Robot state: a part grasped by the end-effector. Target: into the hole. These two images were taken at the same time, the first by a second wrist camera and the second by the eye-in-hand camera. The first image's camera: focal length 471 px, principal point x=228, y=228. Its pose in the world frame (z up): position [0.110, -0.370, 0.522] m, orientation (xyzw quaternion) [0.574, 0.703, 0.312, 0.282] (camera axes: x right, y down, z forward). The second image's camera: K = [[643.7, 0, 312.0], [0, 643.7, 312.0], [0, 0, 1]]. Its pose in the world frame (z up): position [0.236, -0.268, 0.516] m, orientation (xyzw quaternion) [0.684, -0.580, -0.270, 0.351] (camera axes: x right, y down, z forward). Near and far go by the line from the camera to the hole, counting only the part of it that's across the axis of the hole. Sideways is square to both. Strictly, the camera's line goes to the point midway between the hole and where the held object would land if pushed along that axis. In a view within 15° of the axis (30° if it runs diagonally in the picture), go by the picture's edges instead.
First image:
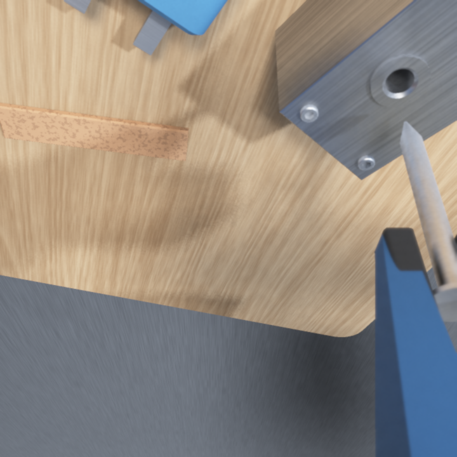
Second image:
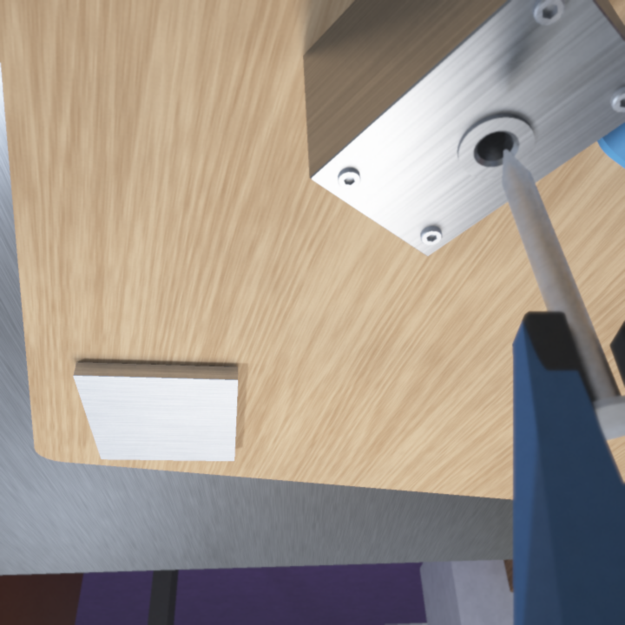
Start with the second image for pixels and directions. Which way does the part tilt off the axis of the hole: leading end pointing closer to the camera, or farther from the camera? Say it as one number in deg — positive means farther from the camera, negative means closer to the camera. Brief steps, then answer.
Leading end at x=505, y=151
50 mm back along its center line: x=604, y=408
If it were straight, that would be at x=592, y=404
The difference has a component of 6.9 px farther from the camera
At about 3.49 px/mm, that's 6.9 / 3.49 = 2.0 mm
Its back end leans asin(2.0 / 50) = 2° that way, so its leading end points closer to the camera
Answer: -2
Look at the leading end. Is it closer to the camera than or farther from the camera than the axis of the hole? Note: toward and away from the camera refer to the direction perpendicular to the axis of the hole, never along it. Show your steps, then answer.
The second image: leading end at x=505, y=151, hole at x=496, y=149
The first image: leading end at x=405, y=122, hole at x=400, y=83
Let g be the gap along the axis, d the offset away from the second image's camera, and s the offset to the right in the second image
s ≈ 1.4 mm
In the second image it looks 0.9 mm out along the axis: 0.67 g + 0.75 d - 0.01 s = 0.9
In the first image it looks 9.2 mm out along the axis: 0.59 g - 0.81 d - 0.05 s = 9.2
Solving: g = 7.8 mm, d = -5.8 mm
Answer: Closer
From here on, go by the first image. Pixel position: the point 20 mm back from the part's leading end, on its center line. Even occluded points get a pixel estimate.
x=421, y=177
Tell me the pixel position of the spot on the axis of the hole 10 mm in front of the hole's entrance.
x=408, y=107
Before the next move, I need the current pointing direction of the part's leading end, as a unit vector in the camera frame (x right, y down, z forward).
[0.08, -0.74, 0.66]
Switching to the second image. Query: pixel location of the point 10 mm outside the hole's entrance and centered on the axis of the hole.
x=508, y=185
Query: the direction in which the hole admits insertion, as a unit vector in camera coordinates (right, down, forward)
[-0.04, -0.79, 0.61]
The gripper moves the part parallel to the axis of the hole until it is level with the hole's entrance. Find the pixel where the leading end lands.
x=496, y=123
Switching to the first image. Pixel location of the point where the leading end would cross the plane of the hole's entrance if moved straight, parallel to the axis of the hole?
x=399, y=103
